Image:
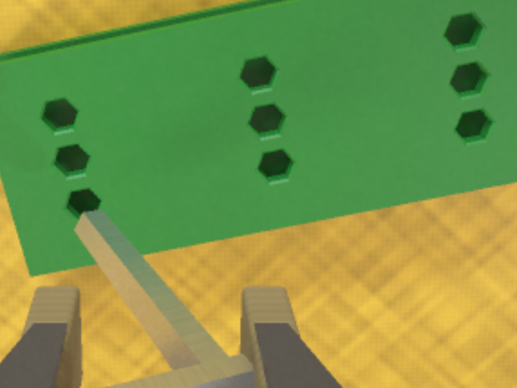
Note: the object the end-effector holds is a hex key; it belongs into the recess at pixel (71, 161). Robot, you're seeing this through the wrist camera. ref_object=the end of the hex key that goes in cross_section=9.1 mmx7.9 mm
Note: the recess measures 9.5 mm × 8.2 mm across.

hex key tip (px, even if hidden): [92, 226]
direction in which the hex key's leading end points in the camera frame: [-0.37, -0.17, 0.91]
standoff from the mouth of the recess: 19.7 mm
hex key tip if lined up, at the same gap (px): [61, 194]
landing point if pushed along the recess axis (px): [99, 190]

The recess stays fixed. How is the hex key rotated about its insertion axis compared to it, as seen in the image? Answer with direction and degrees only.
clockwise 12 degrees

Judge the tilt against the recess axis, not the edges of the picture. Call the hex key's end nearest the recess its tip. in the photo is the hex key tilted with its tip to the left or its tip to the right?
left

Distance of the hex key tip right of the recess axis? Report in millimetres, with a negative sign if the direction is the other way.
+8.7

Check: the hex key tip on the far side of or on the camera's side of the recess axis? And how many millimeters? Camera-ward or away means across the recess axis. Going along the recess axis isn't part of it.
far side, 6.1 mm

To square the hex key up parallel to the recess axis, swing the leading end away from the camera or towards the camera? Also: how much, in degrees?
towards, 10°
